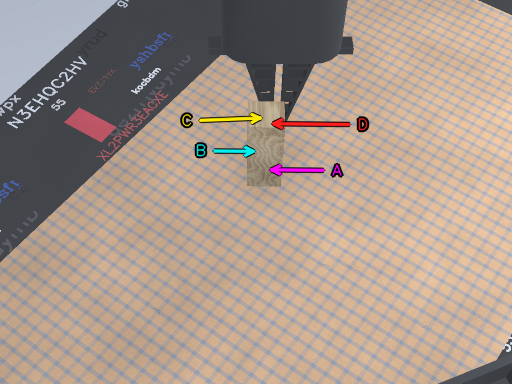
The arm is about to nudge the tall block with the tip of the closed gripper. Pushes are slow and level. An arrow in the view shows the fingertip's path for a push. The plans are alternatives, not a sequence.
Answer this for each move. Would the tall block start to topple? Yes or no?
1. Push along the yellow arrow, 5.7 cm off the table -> Yes
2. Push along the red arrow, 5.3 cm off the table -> Yes
